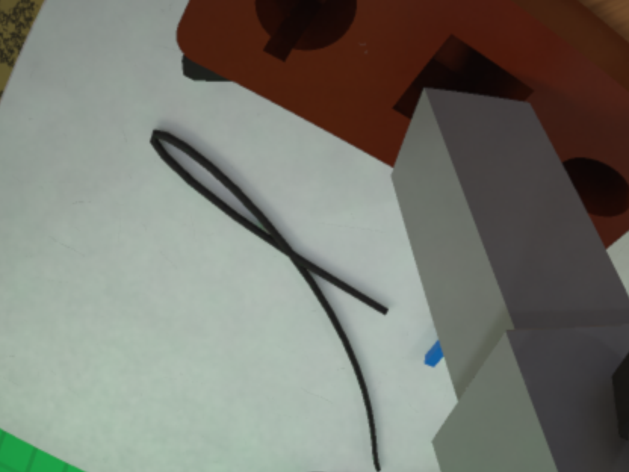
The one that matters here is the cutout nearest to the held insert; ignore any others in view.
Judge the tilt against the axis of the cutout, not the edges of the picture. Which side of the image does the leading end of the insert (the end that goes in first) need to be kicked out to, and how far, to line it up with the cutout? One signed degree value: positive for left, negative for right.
-18°

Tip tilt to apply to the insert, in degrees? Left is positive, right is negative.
-18°

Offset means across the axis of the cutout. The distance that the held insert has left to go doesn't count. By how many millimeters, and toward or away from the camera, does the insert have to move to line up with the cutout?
1.1 mm toward the camera.

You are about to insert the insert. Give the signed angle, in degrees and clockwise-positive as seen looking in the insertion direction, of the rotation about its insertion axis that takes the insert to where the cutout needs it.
+17°

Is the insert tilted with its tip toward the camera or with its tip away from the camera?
It's tilted 9° with its tip toward the camera.

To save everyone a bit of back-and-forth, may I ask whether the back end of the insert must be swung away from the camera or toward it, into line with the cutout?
Toward
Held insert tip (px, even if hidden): [457, 137]
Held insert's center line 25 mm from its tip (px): [480, 193]
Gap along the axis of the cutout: 23.9 mm
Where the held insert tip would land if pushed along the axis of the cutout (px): [461, 101]
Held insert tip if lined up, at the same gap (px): [459, 134]
